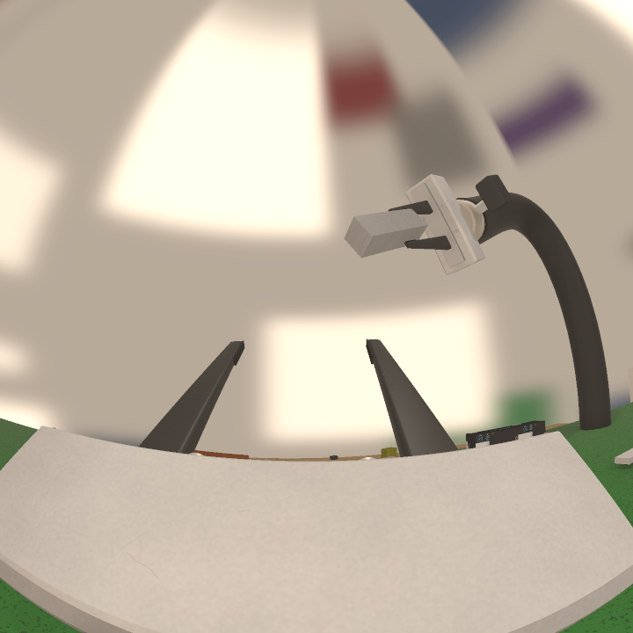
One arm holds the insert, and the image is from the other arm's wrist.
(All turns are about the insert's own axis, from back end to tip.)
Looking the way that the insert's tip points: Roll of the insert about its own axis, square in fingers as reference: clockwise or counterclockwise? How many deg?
clockwise, 21°

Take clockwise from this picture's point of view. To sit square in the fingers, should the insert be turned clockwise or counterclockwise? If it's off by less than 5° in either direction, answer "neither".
clockwise

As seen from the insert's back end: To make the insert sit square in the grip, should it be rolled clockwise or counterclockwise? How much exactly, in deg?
counterclockwise, 21°

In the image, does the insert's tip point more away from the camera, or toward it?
toward

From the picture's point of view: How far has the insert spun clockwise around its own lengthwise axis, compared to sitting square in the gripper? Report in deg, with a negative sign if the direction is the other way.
-21
